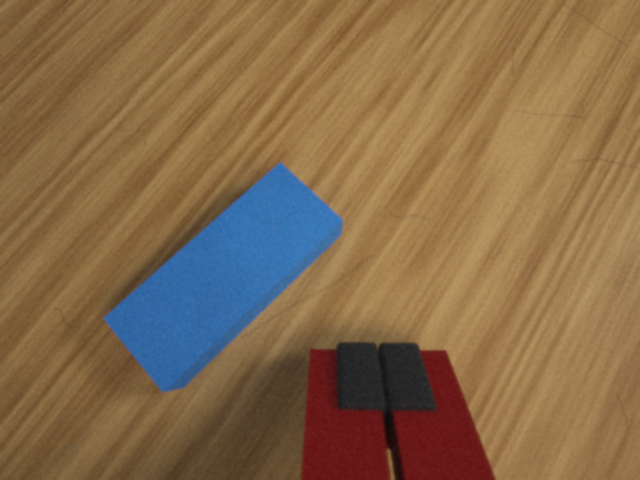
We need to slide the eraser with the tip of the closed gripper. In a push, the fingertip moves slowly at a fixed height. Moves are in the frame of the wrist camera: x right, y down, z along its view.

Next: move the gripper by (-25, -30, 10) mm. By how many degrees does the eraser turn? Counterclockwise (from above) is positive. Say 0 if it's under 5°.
42

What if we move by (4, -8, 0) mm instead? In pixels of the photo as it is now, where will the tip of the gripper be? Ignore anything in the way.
(393, 327)

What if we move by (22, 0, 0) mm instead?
(477, 363)
